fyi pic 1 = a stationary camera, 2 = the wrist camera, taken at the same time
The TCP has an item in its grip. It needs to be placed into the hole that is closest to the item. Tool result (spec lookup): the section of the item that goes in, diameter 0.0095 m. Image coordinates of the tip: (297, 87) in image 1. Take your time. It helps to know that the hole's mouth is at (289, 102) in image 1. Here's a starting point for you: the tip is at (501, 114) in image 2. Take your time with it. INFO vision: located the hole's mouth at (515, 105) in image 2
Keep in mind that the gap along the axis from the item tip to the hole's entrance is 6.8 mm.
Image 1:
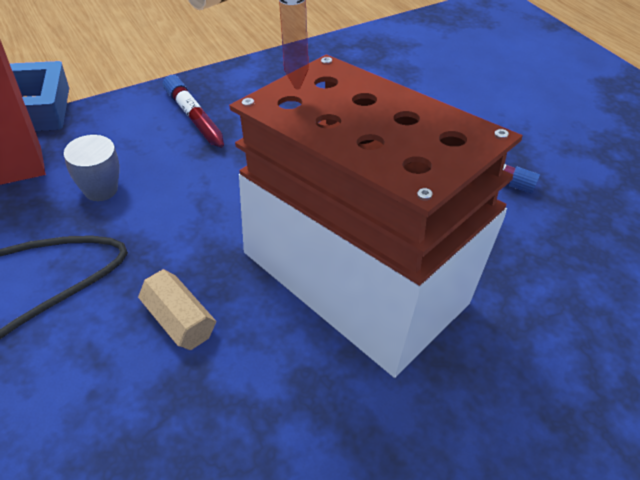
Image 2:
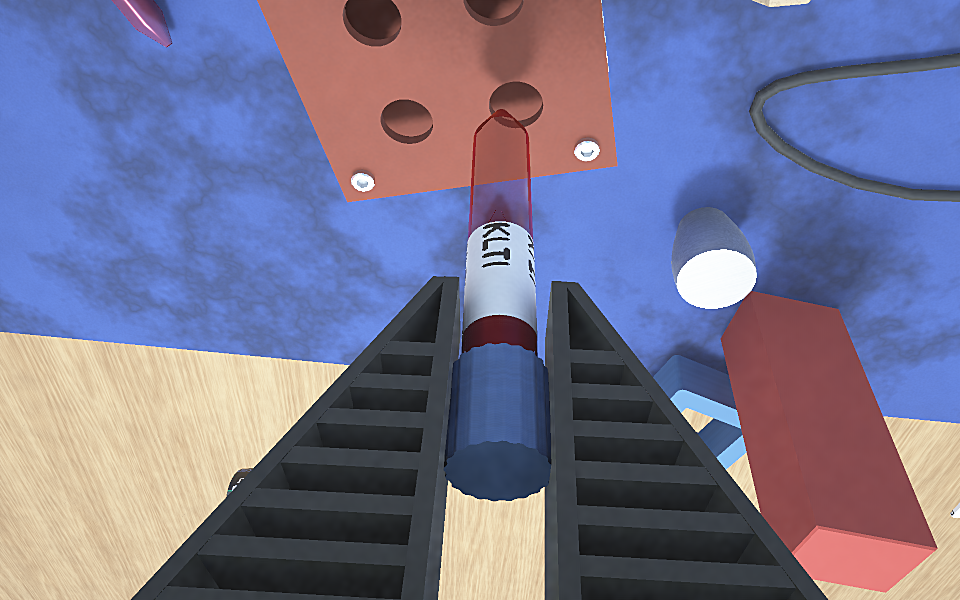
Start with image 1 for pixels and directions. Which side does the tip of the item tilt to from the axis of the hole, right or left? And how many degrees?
0°
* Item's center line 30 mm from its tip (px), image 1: (293, 15)
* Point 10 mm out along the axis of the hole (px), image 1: (288, 79)
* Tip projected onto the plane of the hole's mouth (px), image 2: (502, 93)
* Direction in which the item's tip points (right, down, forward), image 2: [0.03, -0.70, 0.72]
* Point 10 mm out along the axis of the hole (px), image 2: (514, 137)
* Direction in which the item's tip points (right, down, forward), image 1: [0.03, 0.68, 0.74]
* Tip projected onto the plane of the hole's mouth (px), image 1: (298, 103)

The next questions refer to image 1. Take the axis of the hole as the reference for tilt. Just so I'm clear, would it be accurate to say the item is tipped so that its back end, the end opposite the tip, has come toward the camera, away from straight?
Yes
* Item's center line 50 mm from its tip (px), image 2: (499, 316)

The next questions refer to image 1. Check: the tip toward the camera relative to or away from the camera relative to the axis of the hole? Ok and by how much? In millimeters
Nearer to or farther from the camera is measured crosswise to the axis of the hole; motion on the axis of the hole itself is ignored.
Toward, 1 mm

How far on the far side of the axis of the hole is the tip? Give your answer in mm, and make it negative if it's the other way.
-1
